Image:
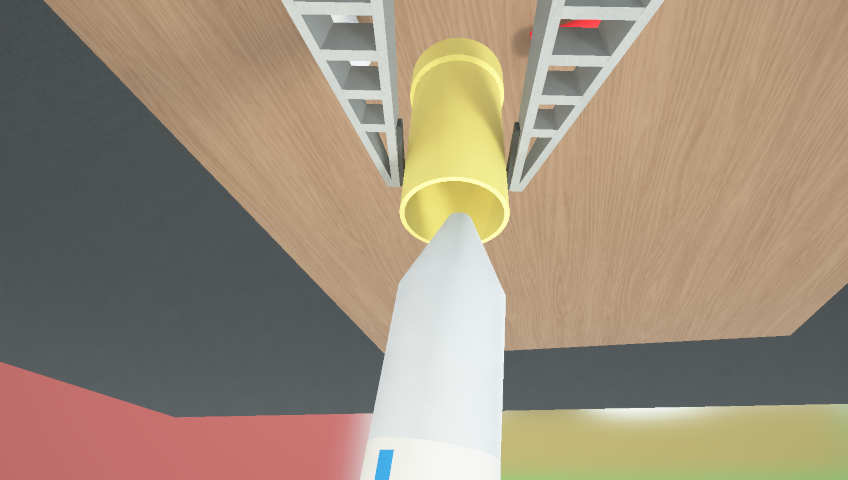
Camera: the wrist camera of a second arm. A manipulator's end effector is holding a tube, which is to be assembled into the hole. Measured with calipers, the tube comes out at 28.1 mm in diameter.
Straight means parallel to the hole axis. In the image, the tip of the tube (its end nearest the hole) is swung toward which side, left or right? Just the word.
right

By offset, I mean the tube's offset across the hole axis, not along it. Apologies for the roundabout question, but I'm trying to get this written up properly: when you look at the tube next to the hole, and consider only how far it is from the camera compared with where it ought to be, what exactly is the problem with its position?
It's too close to the camera

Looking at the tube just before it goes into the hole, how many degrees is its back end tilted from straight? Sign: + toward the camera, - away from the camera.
-2°

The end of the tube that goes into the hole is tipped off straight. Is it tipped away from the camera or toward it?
toward

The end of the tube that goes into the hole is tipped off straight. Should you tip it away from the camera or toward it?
away

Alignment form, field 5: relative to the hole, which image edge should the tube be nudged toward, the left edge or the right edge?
Left edge

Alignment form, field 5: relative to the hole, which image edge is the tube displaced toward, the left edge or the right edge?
Right edge
